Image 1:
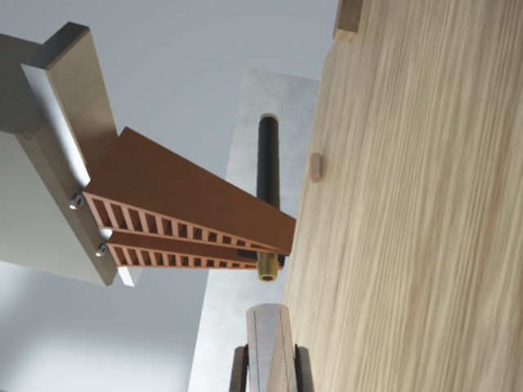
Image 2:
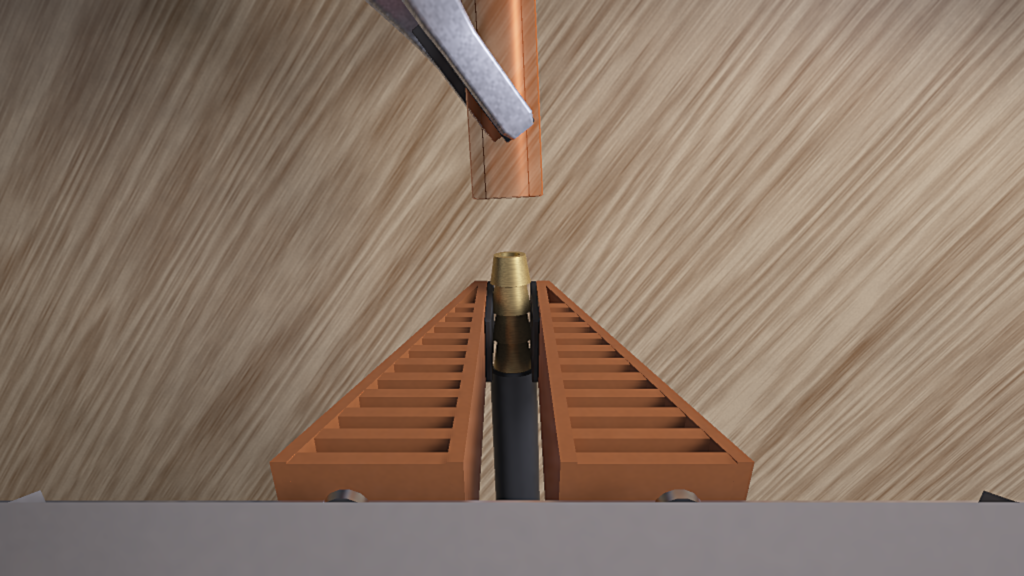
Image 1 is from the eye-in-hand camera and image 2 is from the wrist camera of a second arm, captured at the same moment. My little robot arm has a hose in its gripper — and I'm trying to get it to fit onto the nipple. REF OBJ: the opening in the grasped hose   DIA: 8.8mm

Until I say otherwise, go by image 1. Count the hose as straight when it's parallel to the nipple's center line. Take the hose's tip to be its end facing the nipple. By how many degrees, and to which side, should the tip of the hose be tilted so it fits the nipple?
5° to the right
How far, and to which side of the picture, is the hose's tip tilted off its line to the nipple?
5° to the left
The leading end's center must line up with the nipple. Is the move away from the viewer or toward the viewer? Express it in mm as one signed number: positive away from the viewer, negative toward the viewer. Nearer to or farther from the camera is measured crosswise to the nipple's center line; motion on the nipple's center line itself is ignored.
0.0
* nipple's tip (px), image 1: (267, 278)
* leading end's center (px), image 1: (267, 310)
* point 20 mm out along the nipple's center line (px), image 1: (267, 337)
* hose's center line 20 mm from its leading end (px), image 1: (272, 377)
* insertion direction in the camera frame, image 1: [0.01, -0.80, 0.61]
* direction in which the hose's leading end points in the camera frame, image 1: [-0.08, -0.79, 0.61]
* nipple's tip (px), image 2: (509, 254)
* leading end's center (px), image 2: (507, 197)
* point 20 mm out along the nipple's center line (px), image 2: (506, 153)
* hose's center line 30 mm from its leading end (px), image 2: (499, 37)
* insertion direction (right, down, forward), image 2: [0.03, 0.97, 0.26]
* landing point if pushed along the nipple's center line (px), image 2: (509, 254)
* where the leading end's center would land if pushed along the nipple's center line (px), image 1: (267, 278)
